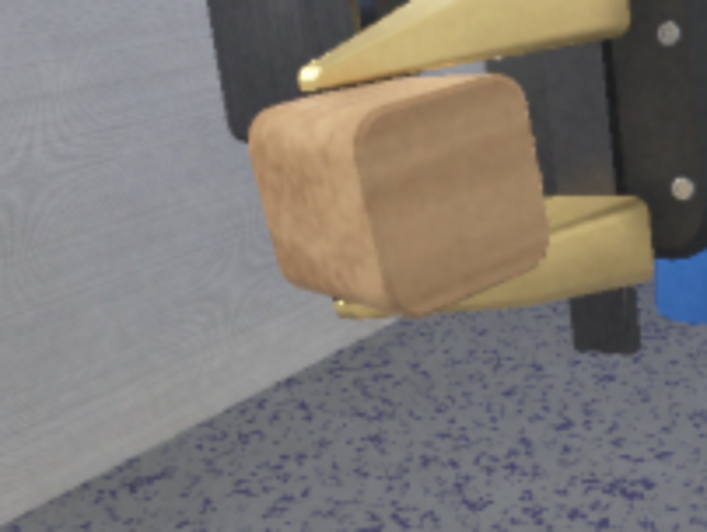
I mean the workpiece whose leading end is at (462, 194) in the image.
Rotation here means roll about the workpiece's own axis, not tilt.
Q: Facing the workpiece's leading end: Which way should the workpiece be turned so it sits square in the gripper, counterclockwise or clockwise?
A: clockwise
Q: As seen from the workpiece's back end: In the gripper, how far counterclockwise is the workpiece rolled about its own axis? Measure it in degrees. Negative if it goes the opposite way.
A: -5.3
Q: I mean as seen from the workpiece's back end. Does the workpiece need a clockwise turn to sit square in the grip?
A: no
